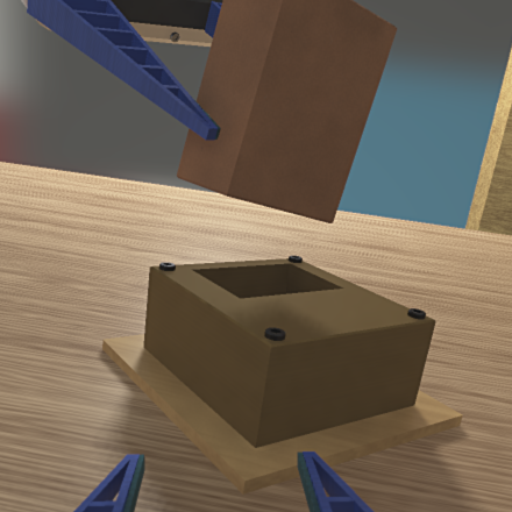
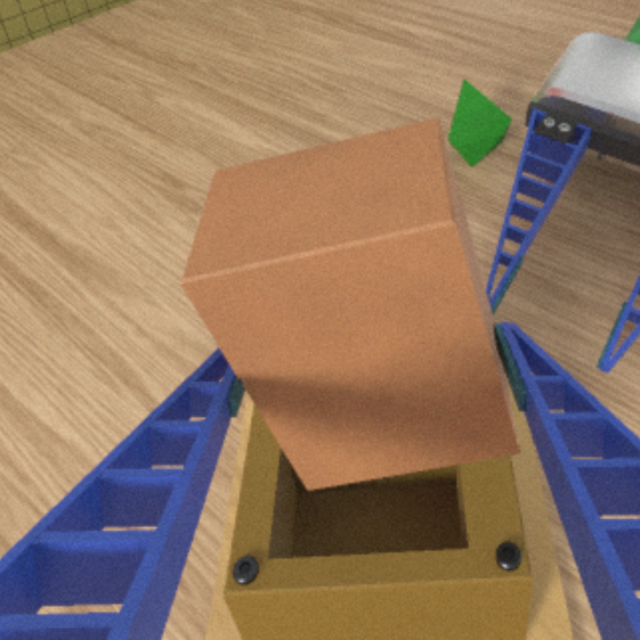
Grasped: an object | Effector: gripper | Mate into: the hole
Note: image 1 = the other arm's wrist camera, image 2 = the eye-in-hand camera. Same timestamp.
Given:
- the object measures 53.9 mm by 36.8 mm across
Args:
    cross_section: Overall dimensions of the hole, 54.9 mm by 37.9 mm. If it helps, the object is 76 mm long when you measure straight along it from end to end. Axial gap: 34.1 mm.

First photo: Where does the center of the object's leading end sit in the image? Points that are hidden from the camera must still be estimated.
(255, 201)
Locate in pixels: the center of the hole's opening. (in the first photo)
(268, 279)
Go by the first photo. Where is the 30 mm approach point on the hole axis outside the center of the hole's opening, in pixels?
(278, 210)
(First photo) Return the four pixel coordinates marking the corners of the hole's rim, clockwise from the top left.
(191, 269), (290, 263), (344, 288), (240, 298)
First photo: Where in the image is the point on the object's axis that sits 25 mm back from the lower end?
(273, 138)
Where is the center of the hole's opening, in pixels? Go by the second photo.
(368, 487)
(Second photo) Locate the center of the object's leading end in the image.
(409, 409)
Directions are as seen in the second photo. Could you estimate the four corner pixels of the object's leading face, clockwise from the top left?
(319, 373), (496, 339), (517, 453), (311, 488)
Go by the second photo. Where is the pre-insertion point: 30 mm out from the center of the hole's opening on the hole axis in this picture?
(359, 426)
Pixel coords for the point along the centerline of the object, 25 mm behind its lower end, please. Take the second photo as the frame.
(384, 350)
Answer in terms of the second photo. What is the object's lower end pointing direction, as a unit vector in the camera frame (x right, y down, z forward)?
[0.26, 0.79, 0.56]
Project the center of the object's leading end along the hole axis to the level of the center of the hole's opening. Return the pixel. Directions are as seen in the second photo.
(414, 480)
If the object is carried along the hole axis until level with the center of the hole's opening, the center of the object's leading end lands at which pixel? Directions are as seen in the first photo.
(244, 282)
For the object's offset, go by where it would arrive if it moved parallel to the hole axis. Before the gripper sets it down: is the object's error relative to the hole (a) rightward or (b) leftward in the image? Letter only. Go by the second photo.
a
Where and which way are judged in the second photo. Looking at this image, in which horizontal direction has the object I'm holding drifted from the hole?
To the right.
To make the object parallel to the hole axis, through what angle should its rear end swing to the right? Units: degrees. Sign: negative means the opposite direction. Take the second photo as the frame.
+11.4
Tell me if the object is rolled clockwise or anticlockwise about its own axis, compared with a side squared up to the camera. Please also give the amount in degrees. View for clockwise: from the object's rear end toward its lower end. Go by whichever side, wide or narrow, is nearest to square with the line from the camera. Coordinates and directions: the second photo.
16.6 degrees clockwise
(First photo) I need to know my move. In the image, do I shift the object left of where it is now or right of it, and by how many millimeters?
Right of it, 9.9 mm
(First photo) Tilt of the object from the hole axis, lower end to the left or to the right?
Left
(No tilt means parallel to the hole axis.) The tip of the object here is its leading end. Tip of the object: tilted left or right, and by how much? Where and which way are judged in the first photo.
Left by 9.0°
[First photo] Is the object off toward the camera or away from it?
toward
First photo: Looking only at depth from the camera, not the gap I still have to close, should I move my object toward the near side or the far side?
Toward the far side.
